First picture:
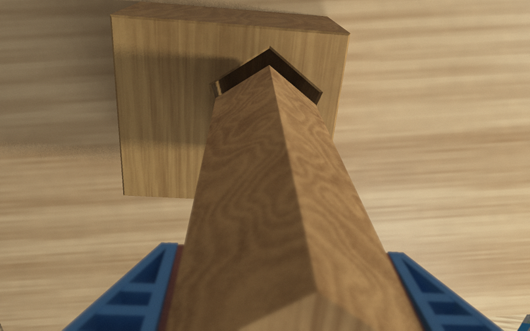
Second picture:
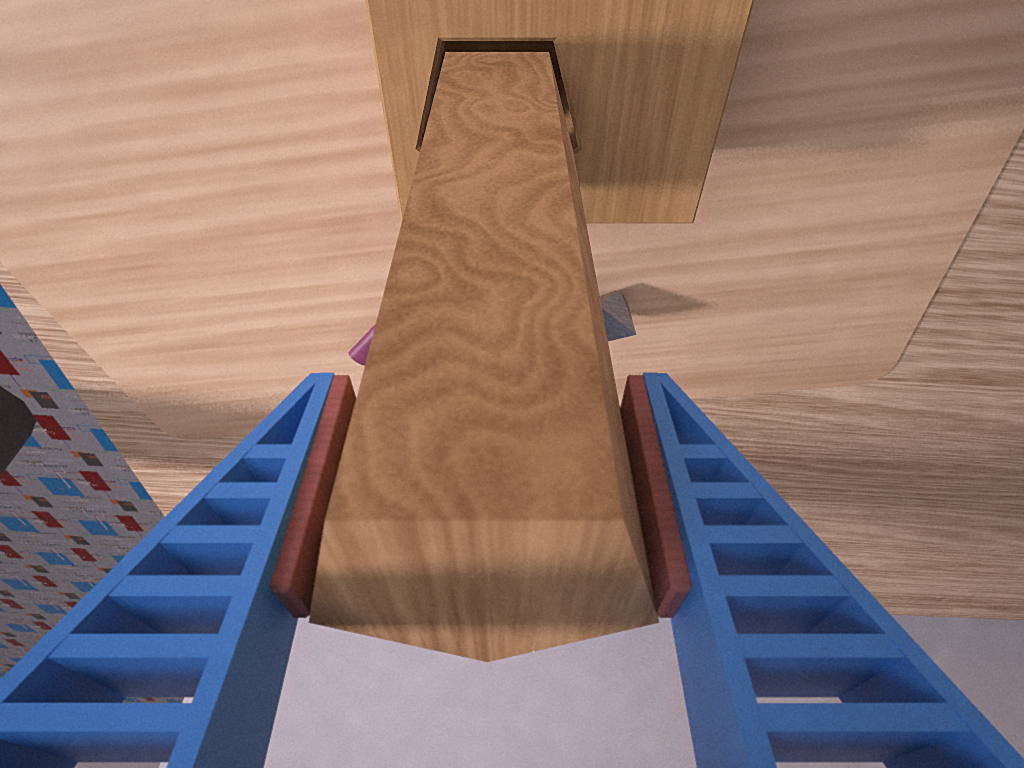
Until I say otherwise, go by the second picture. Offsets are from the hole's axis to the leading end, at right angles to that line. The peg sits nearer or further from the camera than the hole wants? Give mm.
Nearer, 2 mm.
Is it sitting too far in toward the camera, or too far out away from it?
Too far in toward the camera
